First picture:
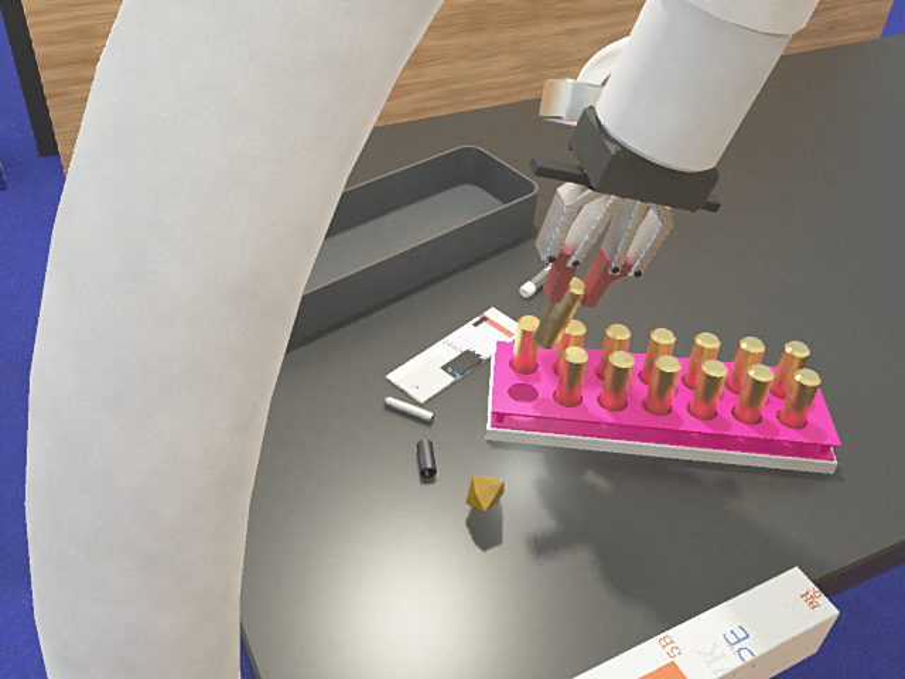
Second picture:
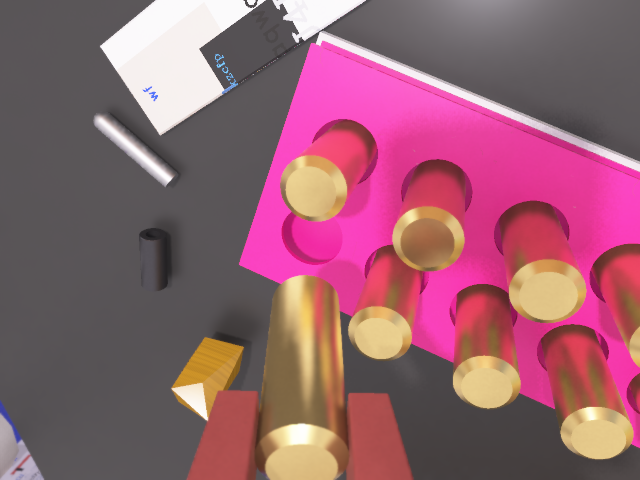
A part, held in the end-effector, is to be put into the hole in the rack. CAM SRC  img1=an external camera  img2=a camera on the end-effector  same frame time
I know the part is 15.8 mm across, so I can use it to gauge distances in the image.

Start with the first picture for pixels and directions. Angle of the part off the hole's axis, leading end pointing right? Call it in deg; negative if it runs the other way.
-16
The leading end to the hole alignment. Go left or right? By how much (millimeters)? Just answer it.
Left, 8 mm
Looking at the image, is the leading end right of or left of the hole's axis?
Right
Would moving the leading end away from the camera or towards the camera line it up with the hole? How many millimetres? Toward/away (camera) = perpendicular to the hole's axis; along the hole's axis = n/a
Towards, 4 mm
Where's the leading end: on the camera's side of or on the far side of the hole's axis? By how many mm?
Far side, 4 mm
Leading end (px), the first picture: (543, 342)
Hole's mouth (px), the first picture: (523, 392)
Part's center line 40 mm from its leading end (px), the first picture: (570, 292)
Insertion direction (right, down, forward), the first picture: [-0.06, 0.80, 0.60]
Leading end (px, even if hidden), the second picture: (305, 298)
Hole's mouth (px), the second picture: (311, 236)
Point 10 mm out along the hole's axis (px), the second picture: (302, 249)
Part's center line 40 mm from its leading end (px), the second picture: (302, 431)
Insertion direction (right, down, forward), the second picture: [0.25, -0.38, 0.89]
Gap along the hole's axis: 38 mm
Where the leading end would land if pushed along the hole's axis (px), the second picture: (339, 237)
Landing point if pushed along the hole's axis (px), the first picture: (536, 390)
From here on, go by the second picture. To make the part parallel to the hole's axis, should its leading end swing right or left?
Right
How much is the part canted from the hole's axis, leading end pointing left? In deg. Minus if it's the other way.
15
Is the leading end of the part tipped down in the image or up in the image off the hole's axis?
Up
